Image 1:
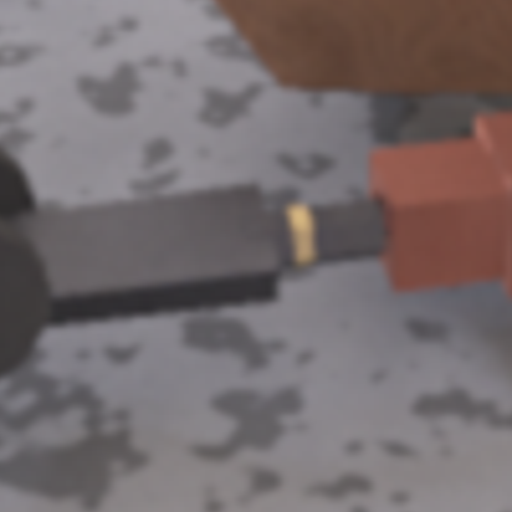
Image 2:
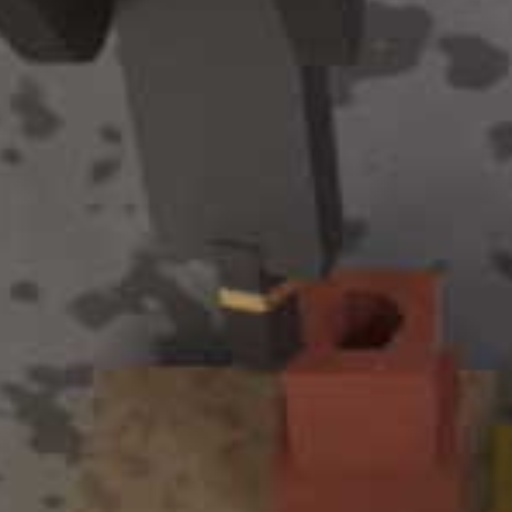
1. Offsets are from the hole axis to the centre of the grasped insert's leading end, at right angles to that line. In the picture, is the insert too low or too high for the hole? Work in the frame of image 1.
It's too low in the picture.

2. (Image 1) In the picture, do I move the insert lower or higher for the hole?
Move it higher in the picture.

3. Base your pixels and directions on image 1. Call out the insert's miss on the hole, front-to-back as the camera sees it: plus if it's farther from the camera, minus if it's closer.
-9.4 mm

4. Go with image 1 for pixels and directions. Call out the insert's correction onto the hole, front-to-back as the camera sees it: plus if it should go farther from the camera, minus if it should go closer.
+9.4 mm

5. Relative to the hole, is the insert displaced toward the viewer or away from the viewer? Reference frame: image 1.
Toward the viewer
